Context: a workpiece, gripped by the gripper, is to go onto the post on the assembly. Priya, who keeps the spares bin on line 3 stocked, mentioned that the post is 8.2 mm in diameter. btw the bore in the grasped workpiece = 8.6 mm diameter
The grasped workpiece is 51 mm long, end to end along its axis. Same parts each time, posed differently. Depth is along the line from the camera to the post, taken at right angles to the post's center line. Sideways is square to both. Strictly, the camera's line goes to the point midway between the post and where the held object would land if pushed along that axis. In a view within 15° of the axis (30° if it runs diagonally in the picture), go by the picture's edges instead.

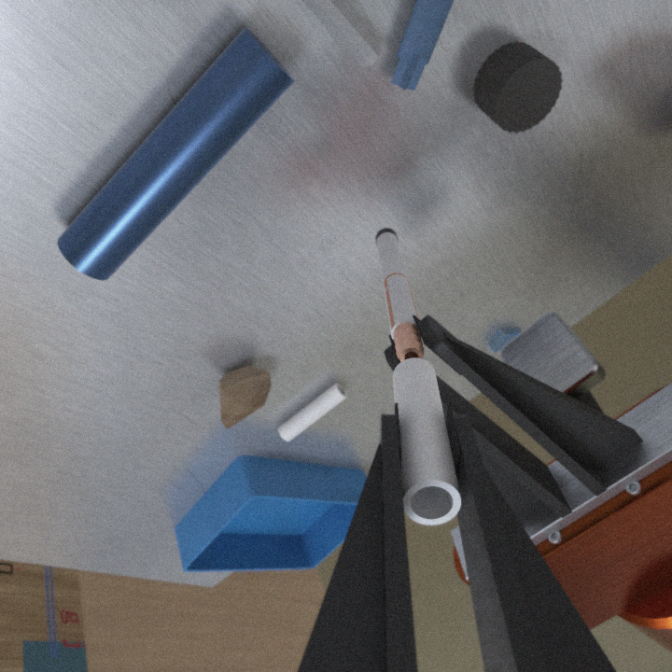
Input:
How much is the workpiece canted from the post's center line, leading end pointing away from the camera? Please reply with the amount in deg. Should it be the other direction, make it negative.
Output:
+1.1
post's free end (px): (411, 357)
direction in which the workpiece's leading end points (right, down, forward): [0.04, -0.44, 0.90]

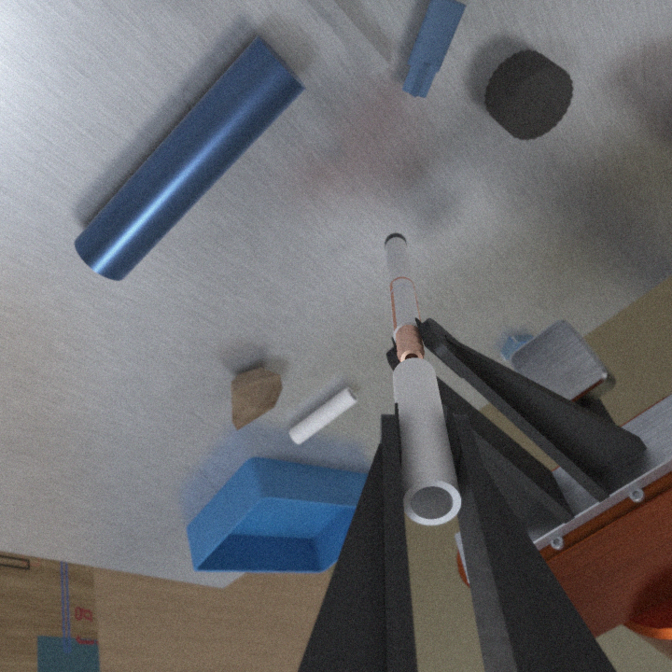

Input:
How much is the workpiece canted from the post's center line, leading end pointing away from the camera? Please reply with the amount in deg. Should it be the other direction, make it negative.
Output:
0.0
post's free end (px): (411, 359)
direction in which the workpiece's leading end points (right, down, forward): [0.04, -0.44, 0.90]

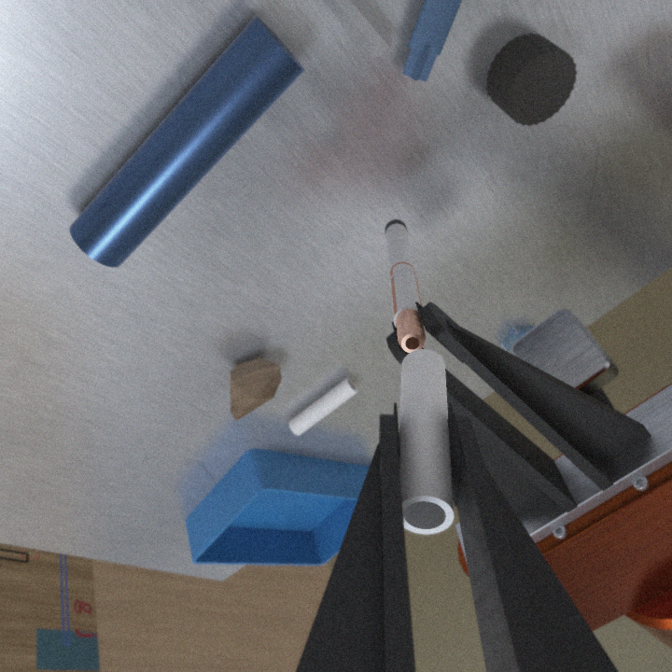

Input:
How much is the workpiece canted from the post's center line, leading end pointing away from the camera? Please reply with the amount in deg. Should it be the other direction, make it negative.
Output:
-6.5
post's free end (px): (412, 343)
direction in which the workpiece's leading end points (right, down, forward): [0.11, -0.55, 0.83]

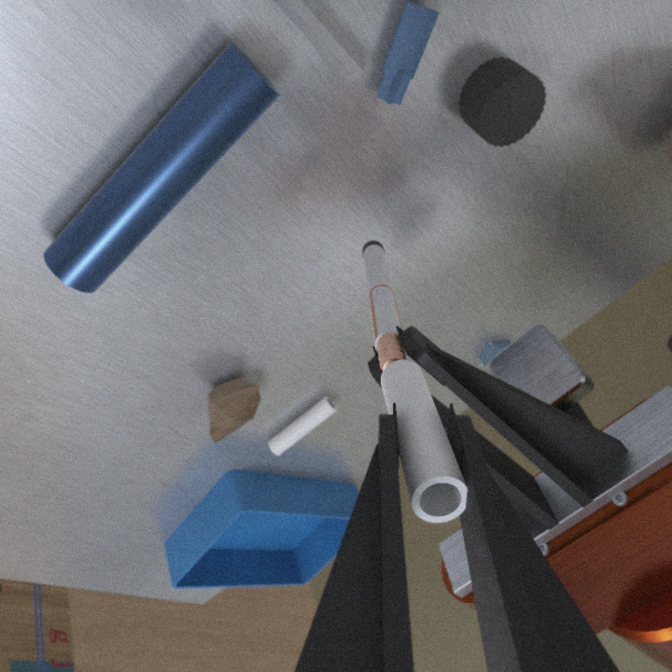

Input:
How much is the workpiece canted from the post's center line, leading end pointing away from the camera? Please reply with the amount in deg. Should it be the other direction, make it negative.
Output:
+0.2
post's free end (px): (394, 368)
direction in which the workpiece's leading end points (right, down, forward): [-0.06, -0.41, 0.91]

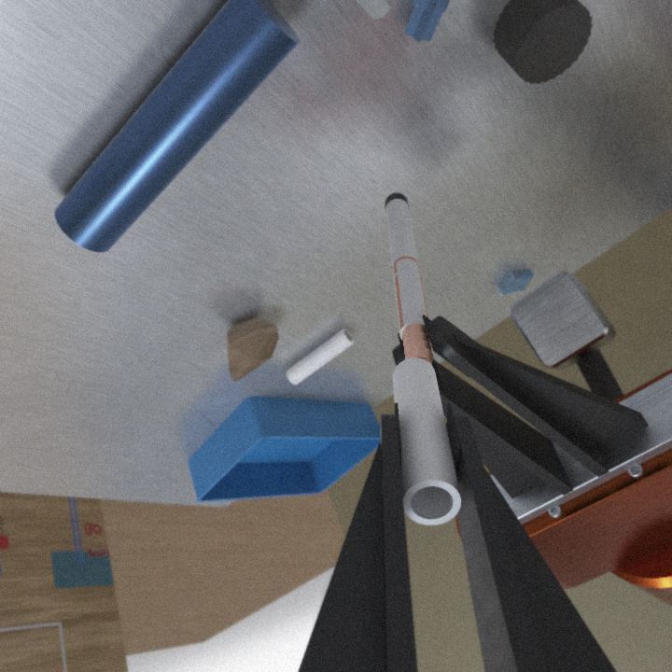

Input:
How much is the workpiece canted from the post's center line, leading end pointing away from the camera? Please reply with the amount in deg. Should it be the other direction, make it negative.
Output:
+10.2
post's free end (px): (420, 365)
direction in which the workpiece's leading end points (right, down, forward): [0.04, -0.44, 0.90]

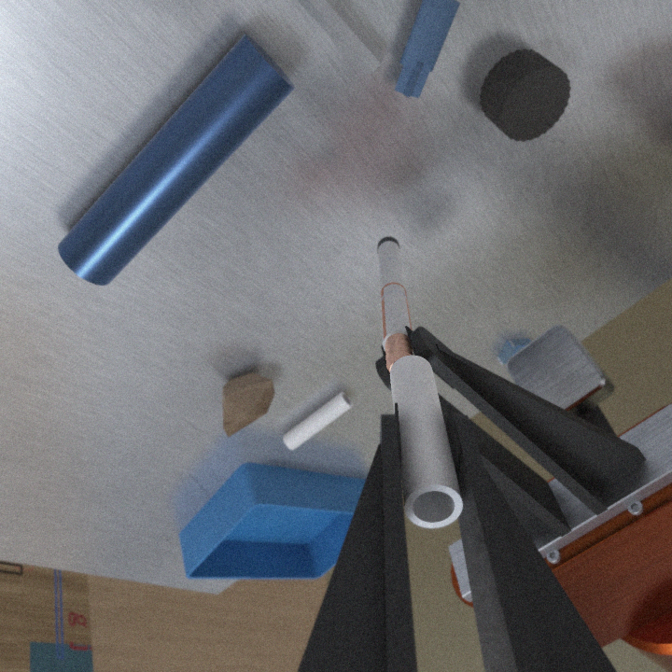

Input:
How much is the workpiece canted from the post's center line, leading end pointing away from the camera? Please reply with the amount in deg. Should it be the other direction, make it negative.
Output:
-2.4
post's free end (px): (401, 369)
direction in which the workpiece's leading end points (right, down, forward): [0.01, -0.47, 0.88]

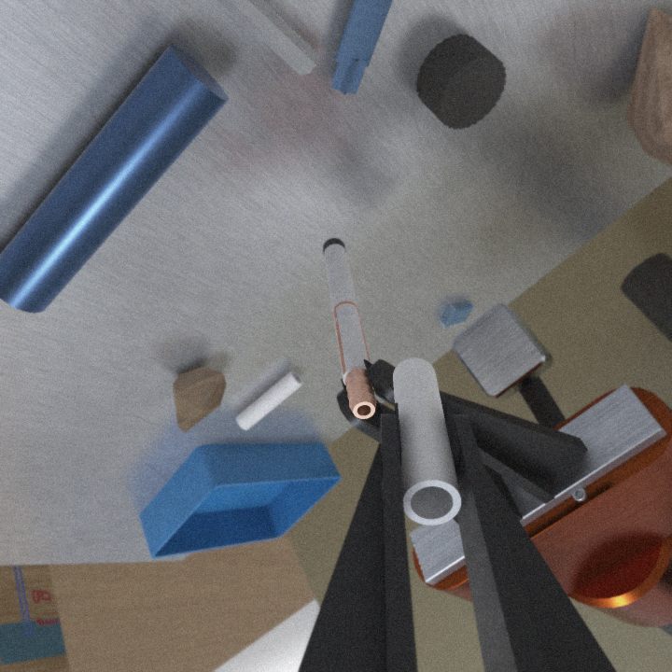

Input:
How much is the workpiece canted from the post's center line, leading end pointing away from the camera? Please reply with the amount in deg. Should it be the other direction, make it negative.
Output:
+8.4
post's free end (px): (364, 410)
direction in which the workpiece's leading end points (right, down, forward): [0.04, -0.44, 0.90]

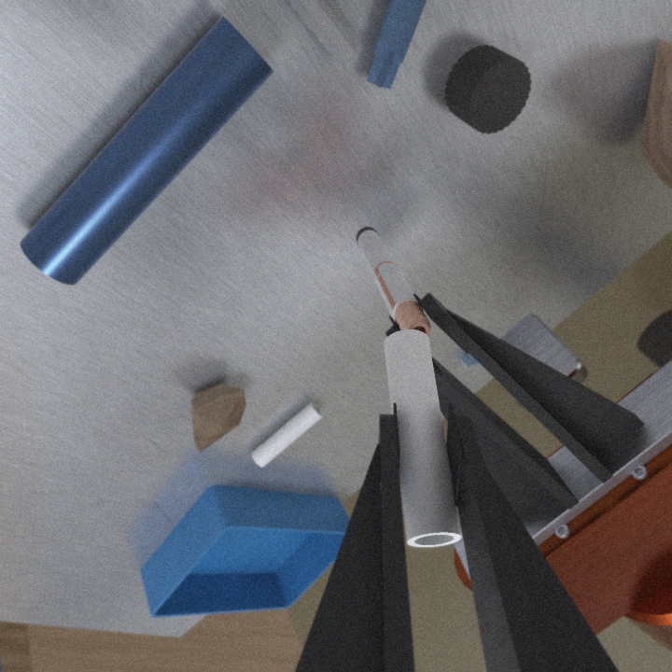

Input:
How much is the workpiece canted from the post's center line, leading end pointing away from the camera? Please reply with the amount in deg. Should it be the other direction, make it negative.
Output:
-31.2
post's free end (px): (418, 332)
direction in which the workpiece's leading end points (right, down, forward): [-0.06, -0.84, 0.55]
